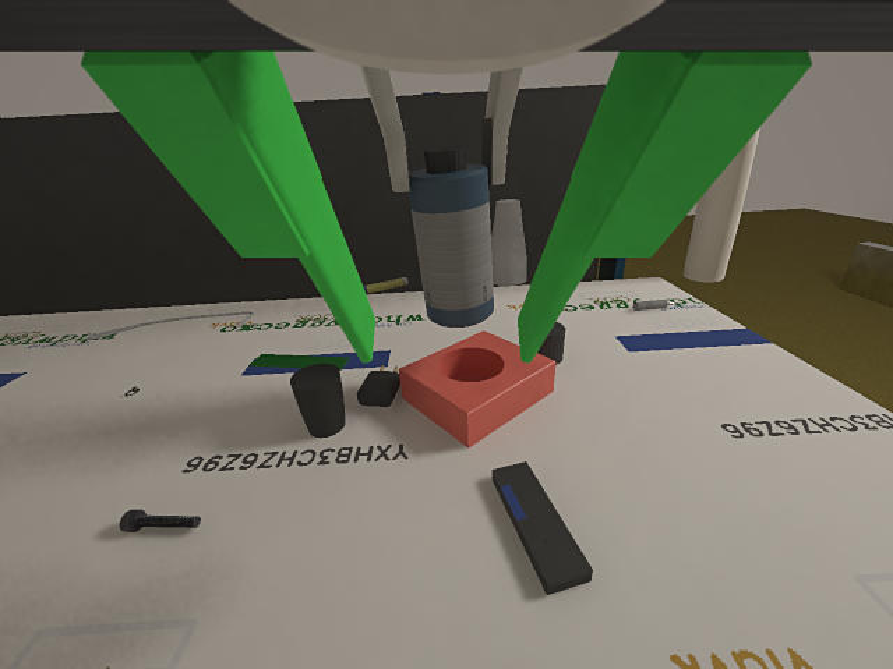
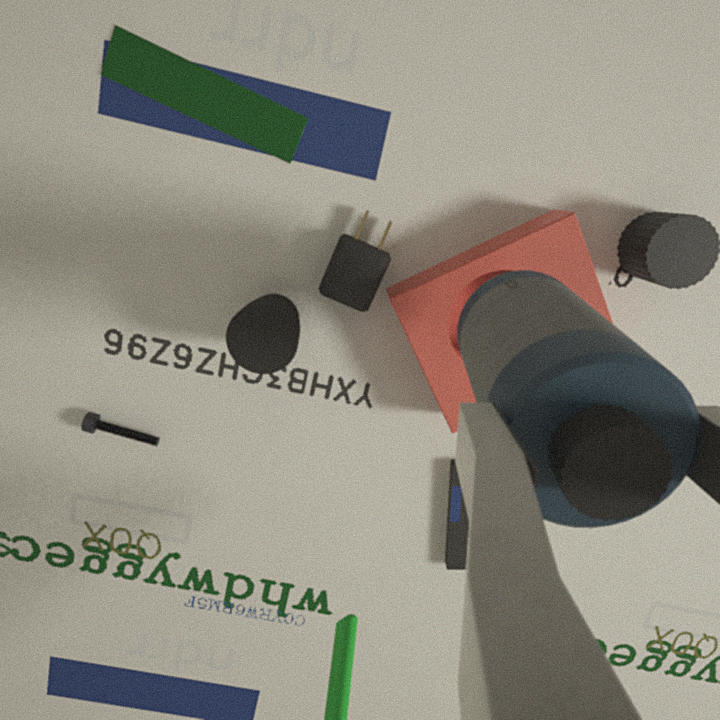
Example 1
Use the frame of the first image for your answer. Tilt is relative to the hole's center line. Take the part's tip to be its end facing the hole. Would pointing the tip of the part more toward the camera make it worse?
No
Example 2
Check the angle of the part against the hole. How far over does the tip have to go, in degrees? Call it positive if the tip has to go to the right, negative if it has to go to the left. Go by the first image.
-2.9°
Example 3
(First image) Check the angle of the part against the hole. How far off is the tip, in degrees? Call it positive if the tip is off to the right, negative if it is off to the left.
+2.9°
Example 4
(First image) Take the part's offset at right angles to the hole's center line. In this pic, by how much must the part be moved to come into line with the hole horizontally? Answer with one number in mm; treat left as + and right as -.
-7 mm
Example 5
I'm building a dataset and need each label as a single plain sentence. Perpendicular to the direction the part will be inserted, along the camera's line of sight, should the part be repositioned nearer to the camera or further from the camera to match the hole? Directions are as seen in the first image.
It should be repositioned nearer to the camera.
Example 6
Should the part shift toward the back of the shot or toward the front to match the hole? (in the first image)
Toward the front
